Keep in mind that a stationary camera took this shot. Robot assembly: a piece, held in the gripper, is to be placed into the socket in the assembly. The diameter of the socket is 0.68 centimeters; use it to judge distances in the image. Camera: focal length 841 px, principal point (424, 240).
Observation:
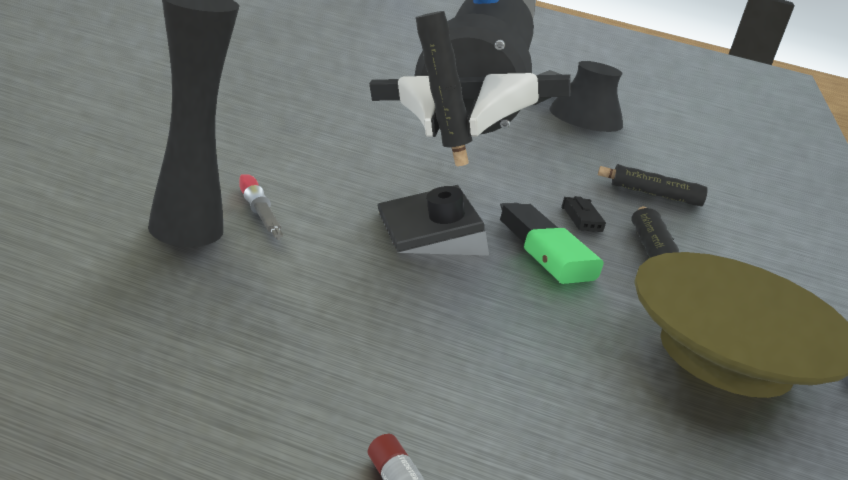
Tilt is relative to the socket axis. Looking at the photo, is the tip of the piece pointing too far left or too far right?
It's pointing too far right.
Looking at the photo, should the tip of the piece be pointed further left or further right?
It should be pointed further left.
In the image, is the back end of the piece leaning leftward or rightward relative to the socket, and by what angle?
Leftward, 6°
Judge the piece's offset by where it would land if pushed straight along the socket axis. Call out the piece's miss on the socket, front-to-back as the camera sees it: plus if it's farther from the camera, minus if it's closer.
-21.2 mm
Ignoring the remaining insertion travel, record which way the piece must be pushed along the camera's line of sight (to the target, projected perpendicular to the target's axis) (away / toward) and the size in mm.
Away, 21.2 mm
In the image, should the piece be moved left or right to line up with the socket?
Left
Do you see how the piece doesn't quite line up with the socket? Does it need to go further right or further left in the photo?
It needs to go further left.
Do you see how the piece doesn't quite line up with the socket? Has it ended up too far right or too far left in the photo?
It's ended up too far right.
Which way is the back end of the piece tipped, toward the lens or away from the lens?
Away from the lens
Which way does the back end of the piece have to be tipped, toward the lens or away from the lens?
Toward the lens
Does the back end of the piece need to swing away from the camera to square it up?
No
